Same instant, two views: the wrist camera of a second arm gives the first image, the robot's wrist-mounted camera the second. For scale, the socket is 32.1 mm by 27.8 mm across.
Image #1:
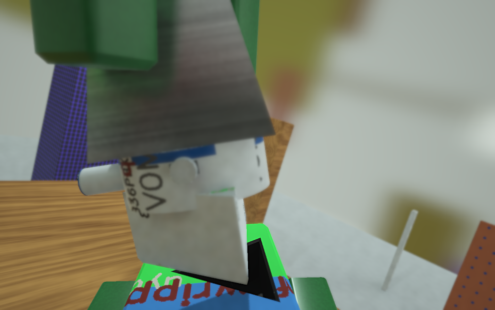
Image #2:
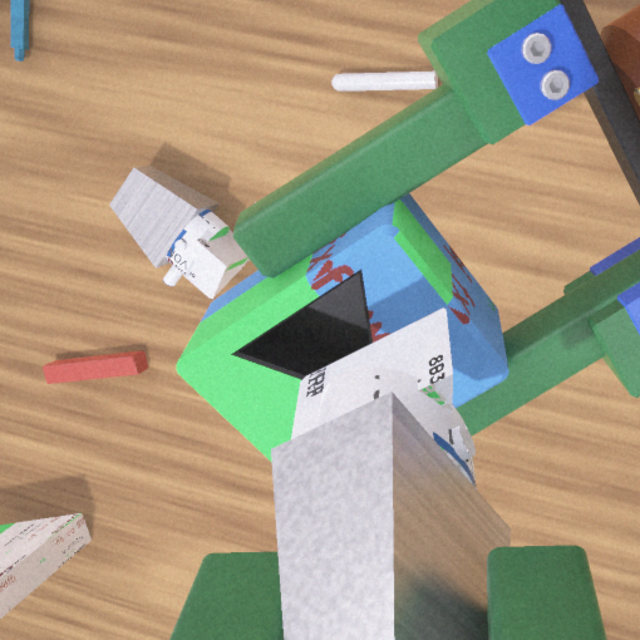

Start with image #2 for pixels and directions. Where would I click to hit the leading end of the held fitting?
(397, 372)

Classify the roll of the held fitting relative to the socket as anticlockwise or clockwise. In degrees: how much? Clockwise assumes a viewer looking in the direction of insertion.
4.7 degrees clockwise

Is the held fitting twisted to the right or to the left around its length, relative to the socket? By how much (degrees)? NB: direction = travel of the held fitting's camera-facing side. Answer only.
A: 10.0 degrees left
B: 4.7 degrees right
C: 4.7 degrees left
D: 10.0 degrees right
B

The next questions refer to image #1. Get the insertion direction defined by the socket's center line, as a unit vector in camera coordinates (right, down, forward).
[0.02, 0.98, 0.20]

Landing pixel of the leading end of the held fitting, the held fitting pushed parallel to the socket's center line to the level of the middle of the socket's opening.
(213, 300)

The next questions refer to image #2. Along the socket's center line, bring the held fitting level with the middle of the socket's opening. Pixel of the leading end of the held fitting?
(400, 335)

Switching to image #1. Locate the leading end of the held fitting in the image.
(211, 252)

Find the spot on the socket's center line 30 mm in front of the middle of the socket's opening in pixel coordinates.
(233, 172)

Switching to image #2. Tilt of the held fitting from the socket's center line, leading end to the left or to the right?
Left

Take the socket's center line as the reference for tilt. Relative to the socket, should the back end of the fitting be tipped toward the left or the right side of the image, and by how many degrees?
Toward the left side, 3.7 degrees

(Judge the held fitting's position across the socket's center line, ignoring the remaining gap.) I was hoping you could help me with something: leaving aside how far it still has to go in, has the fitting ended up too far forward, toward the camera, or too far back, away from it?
forward

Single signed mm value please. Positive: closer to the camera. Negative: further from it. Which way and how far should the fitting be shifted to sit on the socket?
-5.5

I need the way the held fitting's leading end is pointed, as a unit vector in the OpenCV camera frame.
[-0.07, -0.55, 0.83]

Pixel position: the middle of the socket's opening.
(325, 346)

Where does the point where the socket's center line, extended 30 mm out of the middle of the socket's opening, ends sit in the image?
(302, 441)

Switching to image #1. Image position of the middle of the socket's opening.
(236, 266)

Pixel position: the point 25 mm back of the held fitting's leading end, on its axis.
(193, 154)

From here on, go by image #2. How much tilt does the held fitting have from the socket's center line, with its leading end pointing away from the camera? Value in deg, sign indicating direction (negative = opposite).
-6.6

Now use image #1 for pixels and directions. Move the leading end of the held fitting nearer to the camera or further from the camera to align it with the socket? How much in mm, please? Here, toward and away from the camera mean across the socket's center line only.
14.5 mm further
